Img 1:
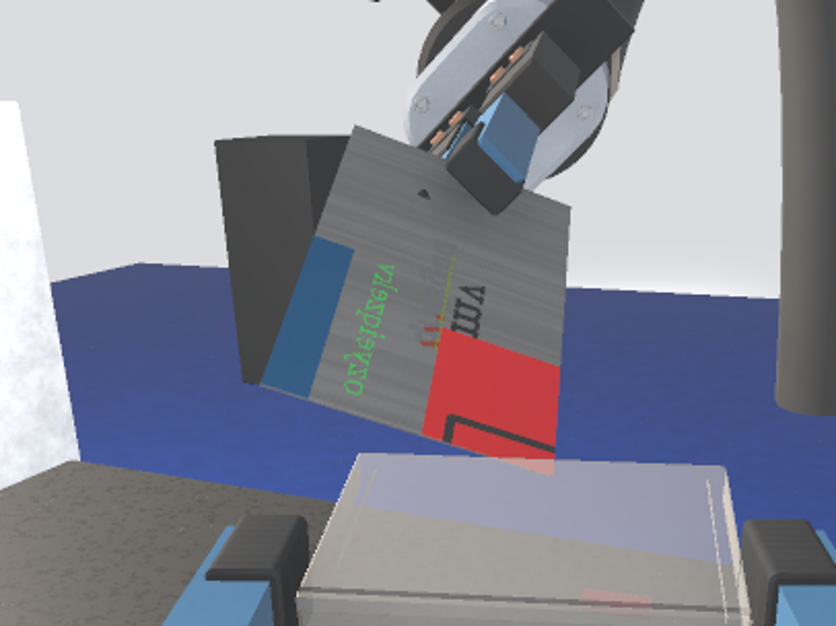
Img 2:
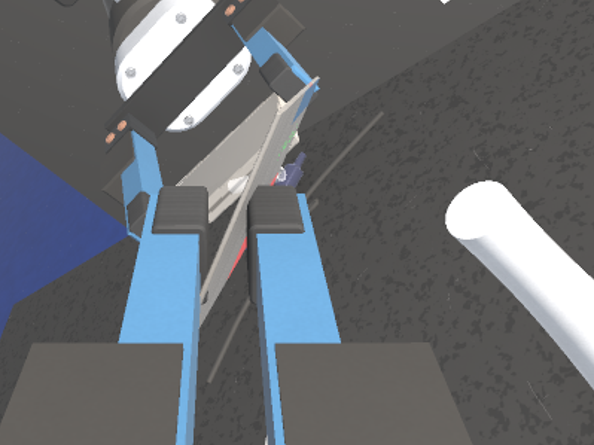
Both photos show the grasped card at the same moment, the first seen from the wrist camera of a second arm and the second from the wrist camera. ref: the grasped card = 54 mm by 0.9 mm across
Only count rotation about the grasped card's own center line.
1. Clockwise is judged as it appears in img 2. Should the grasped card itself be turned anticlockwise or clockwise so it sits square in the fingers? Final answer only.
anticlockwise
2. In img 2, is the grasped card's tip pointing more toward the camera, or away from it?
away
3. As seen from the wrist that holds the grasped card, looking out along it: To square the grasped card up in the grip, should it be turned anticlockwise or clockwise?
anticlockwise
